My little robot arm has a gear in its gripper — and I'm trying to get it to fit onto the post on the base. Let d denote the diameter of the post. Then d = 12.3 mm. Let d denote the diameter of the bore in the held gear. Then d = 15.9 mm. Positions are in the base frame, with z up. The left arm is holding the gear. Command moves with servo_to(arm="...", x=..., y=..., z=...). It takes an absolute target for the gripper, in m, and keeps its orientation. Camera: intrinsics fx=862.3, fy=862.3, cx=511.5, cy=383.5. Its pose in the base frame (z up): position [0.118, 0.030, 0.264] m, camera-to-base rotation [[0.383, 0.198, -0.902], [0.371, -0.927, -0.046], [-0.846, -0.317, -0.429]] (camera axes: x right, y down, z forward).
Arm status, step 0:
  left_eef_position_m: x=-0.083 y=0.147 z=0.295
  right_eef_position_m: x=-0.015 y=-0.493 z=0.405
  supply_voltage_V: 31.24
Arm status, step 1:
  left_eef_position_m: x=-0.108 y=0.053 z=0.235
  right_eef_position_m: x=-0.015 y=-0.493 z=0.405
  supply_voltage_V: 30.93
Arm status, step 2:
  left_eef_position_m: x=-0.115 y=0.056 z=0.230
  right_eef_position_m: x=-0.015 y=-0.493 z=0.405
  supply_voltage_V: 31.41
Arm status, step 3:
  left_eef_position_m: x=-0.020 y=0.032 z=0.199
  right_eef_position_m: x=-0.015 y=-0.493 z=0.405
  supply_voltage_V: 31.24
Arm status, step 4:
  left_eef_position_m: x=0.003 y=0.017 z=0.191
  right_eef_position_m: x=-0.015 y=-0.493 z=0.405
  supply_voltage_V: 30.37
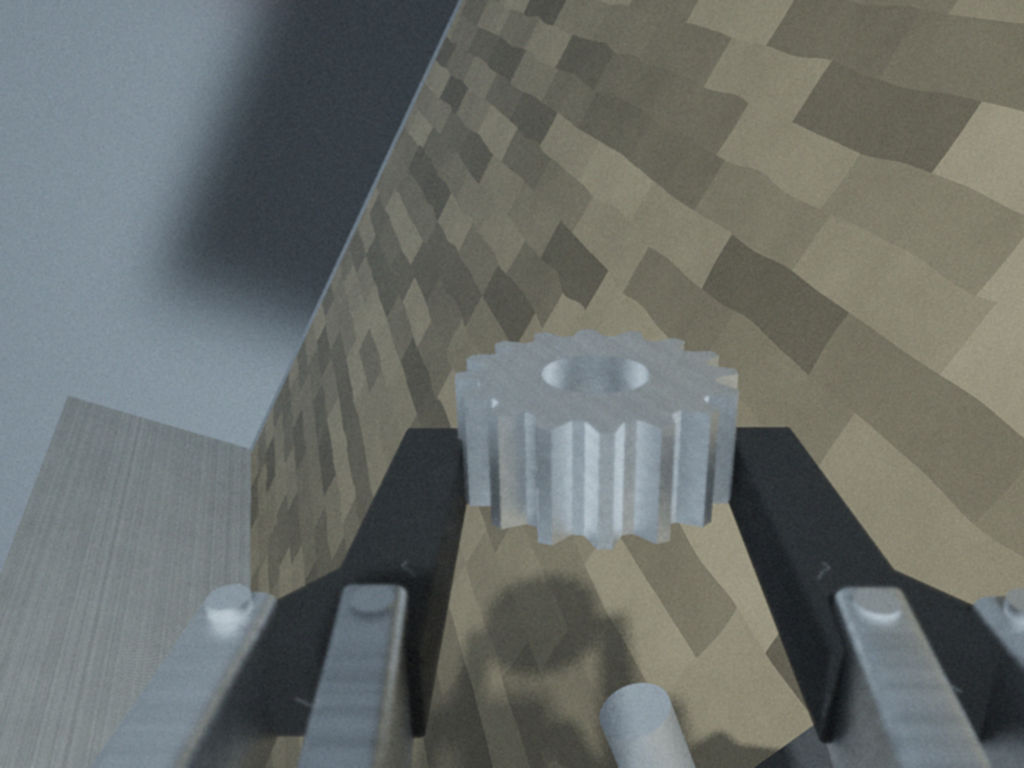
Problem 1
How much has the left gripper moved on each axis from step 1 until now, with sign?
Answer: x=0.111 y=-0.036 z=-0.044
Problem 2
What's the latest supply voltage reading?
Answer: 30.37 V
